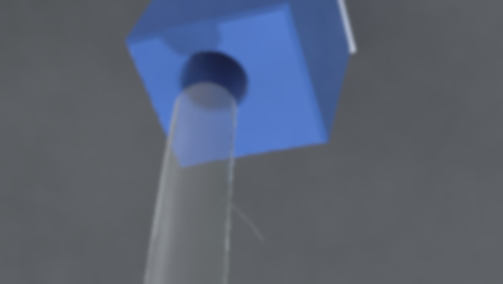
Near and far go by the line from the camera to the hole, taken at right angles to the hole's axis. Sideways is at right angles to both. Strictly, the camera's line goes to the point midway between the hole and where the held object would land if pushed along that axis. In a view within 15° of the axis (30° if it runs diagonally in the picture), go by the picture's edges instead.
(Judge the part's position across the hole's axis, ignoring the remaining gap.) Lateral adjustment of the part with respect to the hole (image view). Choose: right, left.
Left
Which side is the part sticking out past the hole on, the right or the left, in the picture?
right
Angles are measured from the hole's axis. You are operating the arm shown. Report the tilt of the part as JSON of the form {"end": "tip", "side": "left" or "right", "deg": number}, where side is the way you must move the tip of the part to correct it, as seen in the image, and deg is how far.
{"end": "tip", "side": "right", "deg": 8}
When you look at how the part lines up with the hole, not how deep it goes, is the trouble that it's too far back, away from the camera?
No
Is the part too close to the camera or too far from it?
Too close
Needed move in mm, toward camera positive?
-2.0 mm
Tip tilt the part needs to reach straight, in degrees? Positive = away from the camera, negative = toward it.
-7°
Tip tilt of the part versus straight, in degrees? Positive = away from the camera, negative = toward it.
+7°
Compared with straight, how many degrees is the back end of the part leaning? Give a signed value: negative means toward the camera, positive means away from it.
-7°
